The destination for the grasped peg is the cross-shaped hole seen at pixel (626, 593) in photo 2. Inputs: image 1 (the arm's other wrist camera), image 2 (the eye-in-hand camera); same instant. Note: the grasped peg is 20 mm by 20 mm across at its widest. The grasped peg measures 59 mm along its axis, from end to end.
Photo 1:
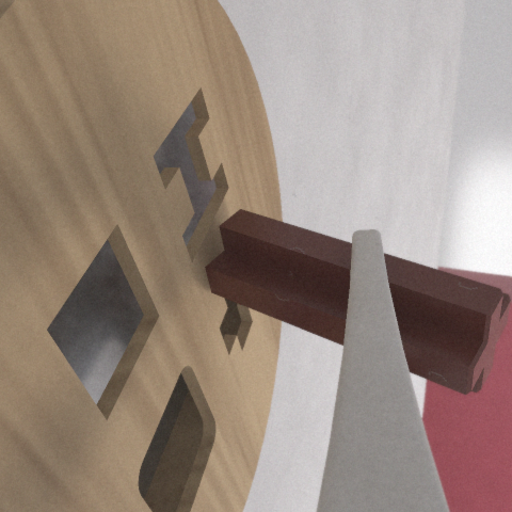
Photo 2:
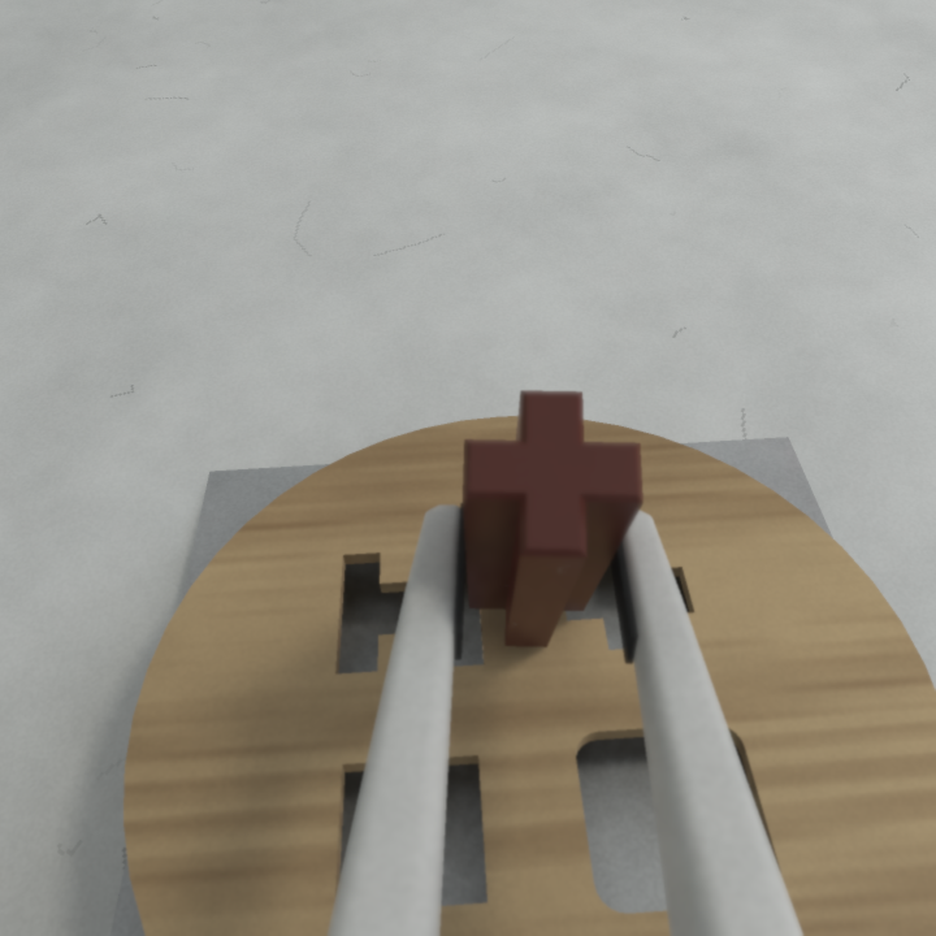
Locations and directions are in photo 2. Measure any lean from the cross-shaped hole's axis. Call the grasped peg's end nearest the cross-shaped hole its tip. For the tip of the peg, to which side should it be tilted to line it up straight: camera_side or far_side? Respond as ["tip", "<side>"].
["tip", "camera_side"]
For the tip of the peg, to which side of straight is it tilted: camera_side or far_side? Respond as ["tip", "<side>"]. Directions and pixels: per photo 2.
["tip", "far_side"]
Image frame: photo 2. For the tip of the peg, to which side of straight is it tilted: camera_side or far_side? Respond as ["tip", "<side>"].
["tip", "far_side"]
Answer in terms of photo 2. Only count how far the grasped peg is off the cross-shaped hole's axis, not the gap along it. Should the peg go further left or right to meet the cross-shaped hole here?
right
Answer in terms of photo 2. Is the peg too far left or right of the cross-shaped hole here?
left
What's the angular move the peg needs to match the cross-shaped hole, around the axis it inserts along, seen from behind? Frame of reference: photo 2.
5.0 degrees counterclockwise
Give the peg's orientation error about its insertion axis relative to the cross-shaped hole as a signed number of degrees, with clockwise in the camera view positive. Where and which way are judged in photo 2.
5.0°
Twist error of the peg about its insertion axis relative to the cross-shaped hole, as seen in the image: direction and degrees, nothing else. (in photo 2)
clockwise 5.0°
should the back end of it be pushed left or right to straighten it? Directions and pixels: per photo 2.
left
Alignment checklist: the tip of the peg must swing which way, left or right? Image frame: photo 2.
right
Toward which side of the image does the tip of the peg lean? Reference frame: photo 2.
Left
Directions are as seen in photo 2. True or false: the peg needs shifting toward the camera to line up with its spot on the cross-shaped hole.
False
